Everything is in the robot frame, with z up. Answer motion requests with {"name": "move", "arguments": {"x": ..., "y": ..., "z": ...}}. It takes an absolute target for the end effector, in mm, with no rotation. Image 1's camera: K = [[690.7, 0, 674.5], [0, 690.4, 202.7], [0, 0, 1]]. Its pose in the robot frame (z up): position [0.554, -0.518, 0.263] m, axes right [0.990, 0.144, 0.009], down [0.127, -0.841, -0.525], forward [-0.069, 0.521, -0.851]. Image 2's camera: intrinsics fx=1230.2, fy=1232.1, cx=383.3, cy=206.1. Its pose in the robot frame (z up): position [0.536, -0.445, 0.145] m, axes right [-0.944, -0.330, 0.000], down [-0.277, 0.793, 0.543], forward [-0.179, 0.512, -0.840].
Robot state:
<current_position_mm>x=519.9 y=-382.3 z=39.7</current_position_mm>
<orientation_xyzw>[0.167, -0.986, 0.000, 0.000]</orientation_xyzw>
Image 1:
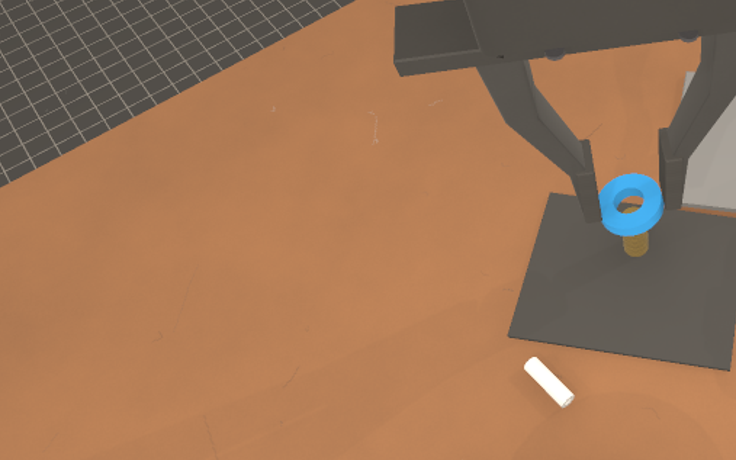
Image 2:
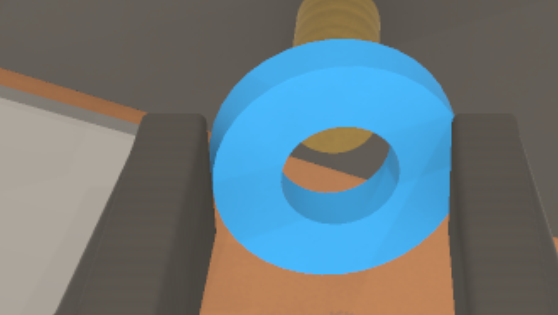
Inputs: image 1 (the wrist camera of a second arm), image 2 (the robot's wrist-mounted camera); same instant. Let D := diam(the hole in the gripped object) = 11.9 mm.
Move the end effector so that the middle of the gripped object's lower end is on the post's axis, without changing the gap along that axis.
{"name": "move", "arguments": {"x": 519.9, "y": -380.6, "z": 39.7}}
